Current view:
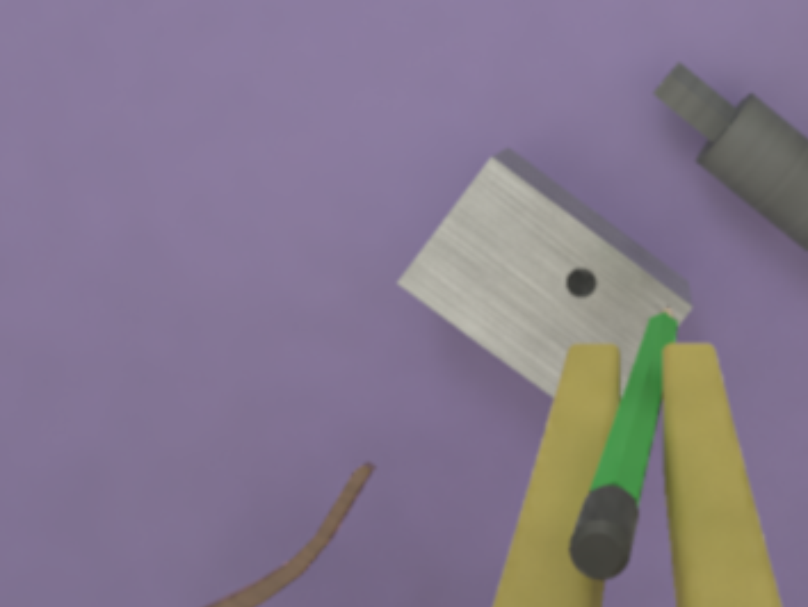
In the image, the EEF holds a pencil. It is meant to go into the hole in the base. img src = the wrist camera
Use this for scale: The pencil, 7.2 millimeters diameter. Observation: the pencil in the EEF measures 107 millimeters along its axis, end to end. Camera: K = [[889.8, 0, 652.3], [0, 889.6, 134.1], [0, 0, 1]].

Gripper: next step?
Tilt the pencil's tail end 5° to the right, pivoting on its leading end. Move the pencil 21.8 mm to the left and 1.3 mm toward the top of the picture. Then guide it straight in.
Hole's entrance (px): (581, 282)
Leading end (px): (668, 307)
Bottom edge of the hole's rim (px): (581, 298)
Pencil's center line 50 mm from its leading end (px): (647, 382)
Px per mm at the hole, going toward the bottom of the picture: 3.9
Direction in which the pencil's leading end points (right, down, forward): [0.09, -0.07, 0.99]
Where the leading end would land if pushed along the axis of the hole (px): (667, 287)
